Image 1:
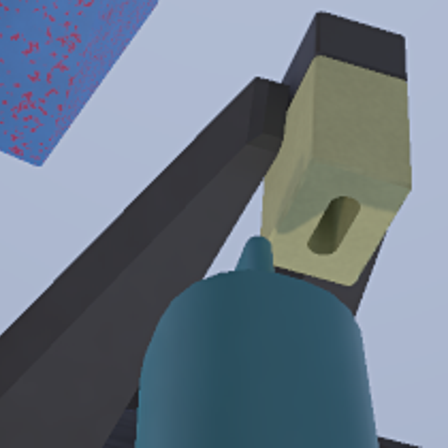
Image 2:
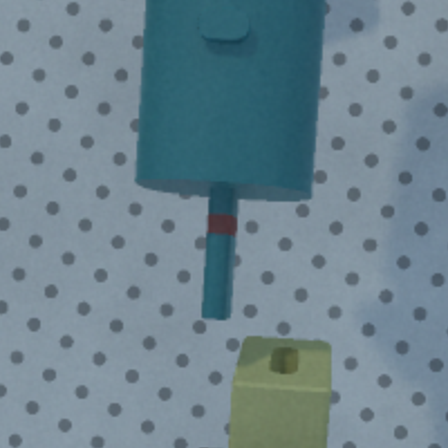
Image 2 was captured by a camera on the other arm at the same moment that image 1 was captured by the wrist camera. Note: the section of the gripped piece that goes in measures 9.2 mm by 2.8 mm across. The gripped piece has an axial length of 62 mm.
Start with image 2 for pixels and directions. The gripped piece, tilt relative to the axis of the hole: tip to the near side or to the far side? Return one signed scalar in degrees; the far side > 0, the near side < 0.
-15

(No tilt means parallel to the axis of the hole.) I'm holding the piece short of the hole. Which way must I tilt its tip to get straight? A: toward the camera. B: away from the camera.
B

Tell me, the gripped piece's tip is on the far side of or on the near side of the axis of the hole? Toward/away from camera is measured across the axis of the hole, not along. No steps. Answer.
near side

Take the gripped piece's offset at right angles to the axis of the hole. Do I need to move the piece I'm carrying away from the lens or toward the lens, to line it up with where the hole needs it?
I need to move it away from the lens.

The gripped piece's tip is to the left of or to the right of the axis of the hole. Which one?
left

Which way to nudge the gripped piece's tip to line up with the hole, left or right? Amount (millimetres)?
right, 8.4 mm

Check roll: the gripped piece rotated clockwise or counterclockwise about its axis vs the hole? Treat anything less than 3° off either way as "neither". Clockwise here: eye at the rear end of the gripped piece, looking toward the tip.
neither

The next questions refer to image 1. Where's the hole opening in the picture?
[333, 226]

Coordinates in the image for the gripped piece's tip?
[247, 269]

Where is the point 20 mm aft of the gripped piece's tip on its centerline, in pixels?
[253, 406]

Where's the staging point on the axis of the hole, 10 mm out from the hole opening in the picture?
[332, 303]

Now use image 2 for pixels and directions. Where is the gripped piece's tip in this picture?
[216, 318]

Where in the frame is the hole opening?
[284, 360]

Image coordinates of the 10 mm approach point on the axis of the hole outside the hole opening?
[290, 280]

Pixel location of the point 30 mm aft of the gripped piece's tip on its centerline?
[233, 55]

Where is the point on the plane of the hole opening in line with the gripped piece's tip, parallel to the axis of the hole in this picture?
[214, 364]

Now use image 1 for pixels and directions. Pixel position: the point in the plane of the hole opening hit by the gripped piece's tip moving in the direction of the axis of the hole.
[251, 226]

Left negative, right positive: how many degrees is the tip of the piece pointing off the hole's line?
-5°

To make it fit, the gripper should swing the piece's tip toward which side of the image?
Right
